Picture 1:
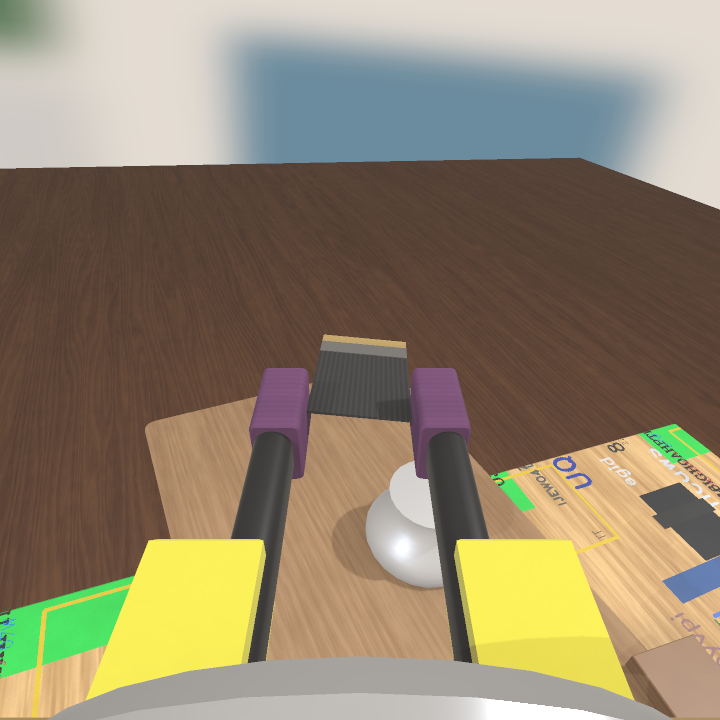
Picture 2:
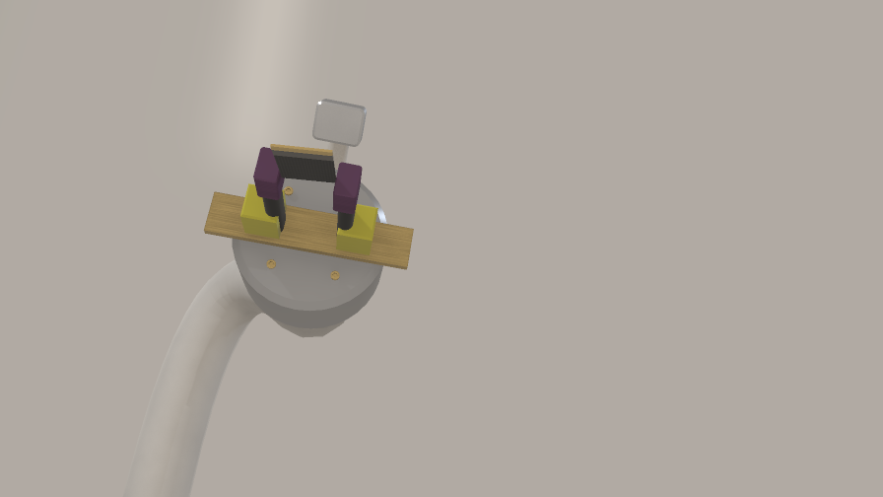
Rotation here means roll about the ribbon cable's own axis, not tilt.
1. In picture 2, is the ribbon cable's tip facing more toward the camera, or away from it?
Toward
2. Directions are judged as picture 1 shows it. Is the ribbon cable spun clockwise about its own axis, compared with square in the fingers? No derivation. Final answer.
Yes
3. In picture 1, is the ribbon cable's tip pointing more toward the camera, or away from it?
Away
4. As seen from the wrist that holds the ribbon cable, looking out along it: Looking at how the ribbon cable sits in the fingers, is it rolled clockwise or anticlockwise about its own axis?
Clockwise
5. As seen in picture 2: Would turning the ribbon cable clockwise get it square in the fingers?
Yes
